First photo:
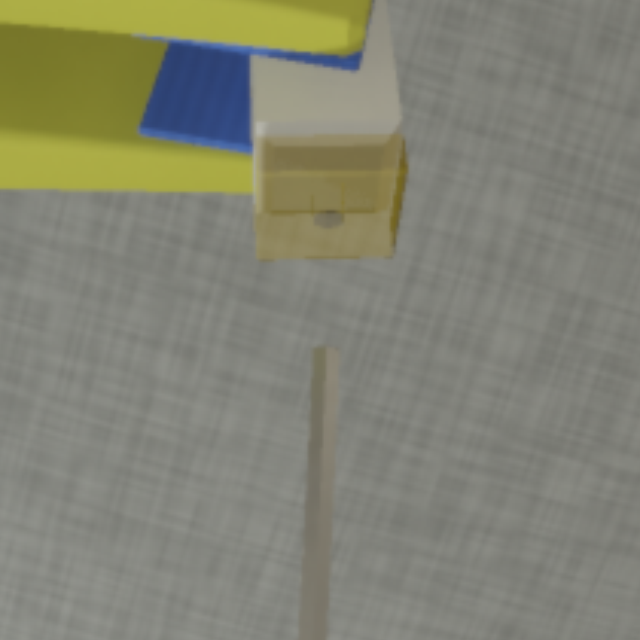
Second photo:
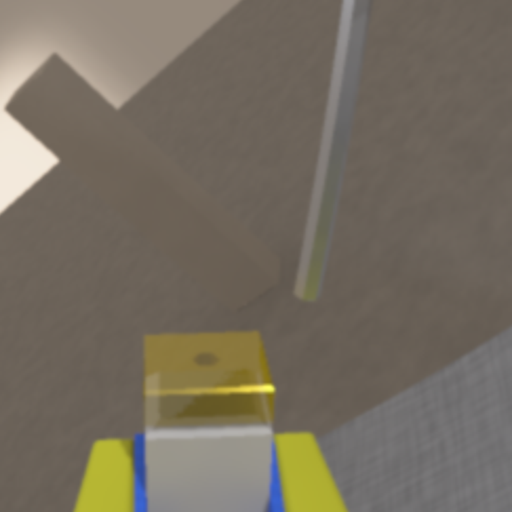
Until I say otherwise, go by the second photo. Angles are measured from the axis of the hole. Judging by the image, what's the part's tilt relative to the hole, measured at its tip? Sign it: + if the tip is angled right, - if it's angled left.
-7°
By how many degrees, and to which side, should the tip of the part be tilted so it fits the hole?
7° to the right
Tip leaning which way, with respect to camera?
Away from the camera.
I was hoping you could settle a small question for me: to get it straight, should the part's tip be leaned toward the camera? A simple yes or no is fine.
Yes
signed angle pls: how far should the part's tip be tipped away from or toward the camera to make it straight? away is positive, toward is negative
-4°
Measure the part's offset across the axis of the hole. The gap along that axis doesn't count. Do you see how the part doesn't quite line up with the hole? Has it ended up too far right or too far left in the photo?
It's ended up too far right.
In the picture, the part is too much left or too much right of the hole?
Too much right
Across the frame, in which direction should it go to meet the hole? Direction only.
left
